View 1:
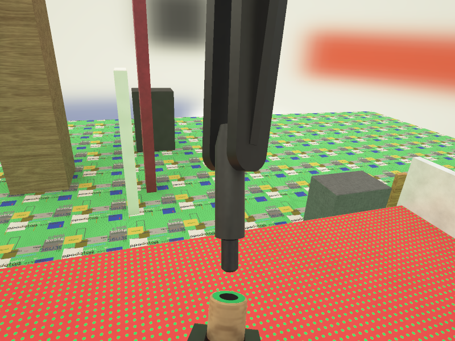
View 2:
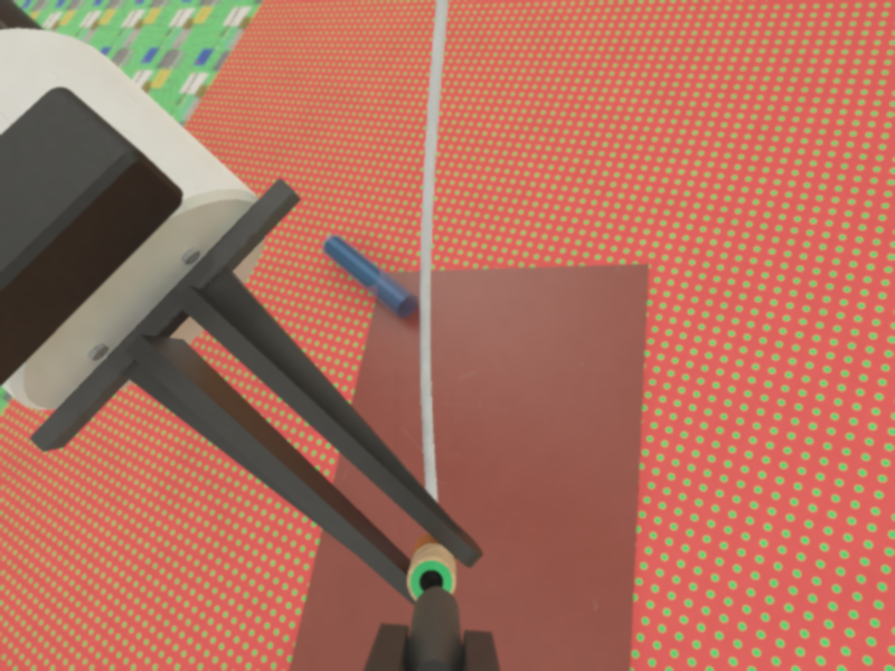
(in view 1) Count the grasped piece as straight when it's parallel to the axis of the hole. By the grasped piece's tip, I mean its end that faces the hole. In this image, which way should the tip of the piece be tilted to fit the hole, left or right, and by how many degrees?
Left, 5 degrees
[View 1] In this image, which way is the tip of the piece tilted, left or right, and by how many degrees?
Right, 5 degrees
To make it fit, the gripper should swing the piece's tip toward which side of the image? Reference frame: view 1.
Left
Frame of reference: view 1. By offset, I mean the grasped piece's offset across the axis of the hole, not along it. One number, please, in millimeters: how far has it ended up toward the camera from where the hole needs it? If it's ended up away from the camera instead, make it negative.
-2 mm
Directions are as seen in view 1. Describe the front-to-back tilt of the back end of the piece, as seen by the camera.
Leaning toward the camera
